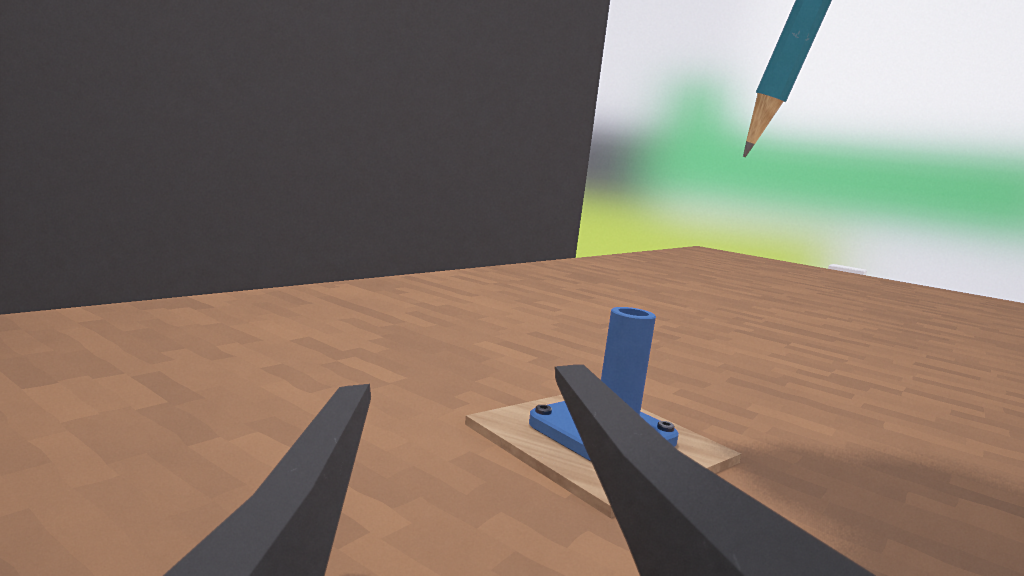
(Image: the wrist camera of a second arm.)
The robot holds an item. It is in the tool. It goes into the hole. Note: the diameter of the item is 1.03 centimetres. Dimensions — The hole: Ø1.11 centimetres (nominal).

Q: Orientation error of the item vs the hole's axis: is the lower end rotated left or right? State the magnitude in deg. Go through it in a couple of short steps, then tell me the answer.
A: Lower end at (744, 157)
30 mm back along its center line: (783, 67)
If it were straight, that would be at (760, 64)
The difference has a component of 22.5 px right
At about 3.25 px/mm, that's 22.5 / 3.25 = 6.9 mm
Its rear end leans asin(6.9 / 30) = 13° that way, so its lower end points left
Answer: Left, 13°
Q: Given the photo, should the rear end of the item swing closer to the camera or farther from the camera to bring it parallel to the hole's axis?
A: Farther
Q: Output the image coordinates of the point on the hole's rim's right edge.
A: (648, 314)
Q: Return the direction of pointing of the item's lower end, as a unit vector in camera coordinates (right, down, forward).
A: [-0.31, 0.89, 0.33]
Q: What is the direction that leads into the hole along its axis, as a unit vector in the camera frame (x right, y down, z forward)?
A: [-0.11, 0.97, 0.19]
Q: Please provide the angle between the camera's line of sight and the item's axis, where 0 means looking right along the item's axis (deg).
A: 89°
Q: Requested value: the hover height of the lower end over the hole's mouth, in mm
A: 58.6 mm
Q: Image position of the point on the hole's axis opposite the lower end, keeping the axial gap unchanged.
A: (659, 147)
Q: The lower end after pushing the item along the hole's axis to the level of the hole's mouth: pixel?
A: (713, 323)
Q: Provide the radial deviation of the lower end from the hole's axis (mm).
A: 28.4 mm
